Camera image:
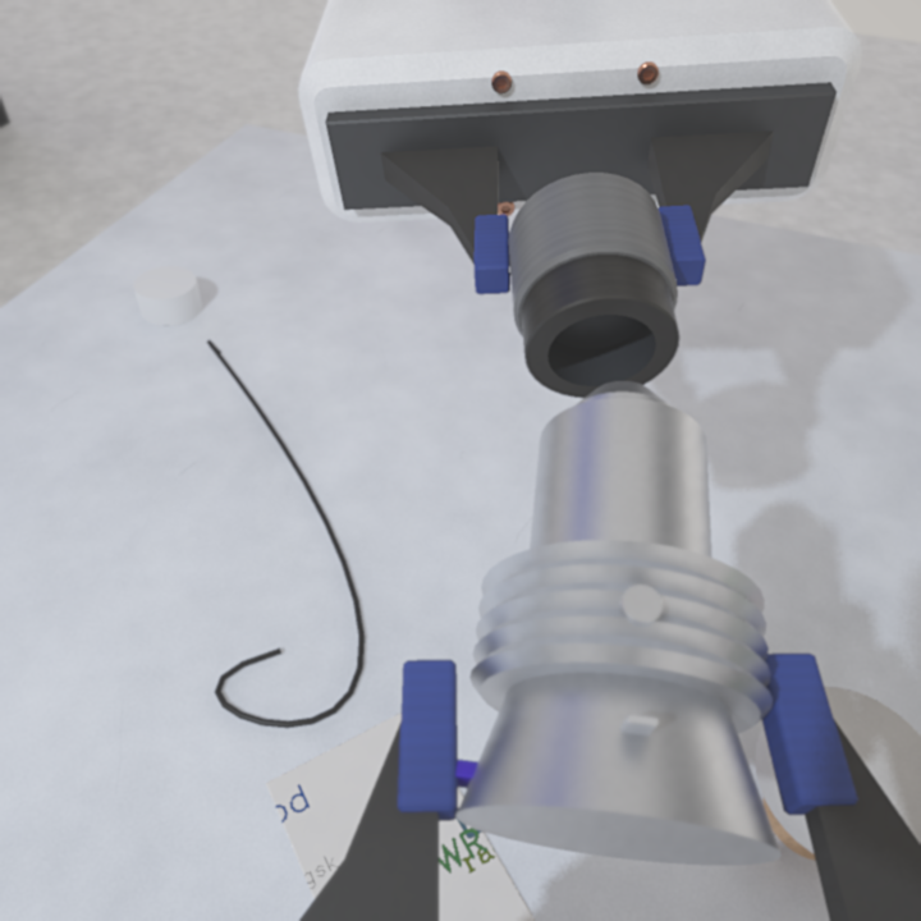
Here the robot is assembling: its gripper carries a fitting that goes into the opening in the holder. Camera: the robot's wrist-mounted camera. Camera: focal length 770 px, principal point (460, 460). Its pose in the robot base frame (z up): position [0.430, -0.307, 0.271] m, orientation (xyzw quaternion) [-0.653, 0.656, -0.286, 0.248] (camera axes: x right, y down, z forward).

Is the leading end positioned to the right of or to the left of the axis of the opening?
Right

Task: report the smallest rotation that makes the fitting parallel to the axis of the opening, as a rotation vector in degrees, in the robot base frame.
[-2, 2, 8]

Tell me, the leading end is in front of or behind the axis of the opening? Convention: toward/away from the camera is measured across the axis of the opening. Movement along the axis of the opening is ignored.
In front

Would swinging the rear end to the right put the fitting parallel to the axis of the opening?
Yes

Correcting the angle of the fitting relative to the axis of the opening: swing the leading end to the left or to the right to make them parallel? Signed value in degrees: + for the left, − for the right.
+8

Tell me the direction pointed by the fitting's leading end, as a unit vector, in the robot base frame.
[0.97, -0.14, 0.21]

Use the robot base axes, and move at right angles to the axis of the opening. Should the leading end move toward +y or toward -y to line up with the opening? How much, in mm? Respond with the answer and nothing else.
+y, 0.9 mm

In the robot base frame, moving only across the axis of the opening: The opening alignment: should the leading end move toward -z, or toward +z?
-z

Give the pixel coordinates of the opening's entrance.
(601, 352)

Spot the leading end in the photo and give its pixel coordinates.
(622, 401)

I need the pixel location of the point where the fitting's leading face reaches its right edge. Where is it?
(655, 399)

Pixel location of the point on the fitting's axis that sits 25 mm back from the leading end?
(619, 529)

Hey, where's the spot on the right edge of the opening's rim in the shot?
(655, 342)

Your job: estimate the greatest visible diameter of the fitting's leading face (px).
65 px

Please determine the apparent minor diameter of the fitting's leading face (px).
39 px

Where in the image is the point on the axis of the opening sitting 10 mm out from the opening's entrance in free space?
(607, 394)

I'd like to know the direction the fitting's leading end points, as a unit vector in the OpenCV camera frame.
[0.13, -0.84, 0.53]

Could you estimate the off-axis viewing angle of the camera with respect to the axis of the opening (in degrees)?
50 degrees

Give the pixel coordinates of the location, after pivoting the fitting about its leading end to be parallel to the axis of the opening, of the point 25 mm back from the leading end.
(643, 528)

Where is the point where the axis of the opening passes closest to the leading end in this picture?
(611, 417)

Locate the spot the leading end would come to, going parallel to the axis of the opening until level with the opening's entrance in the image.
(611, 335)
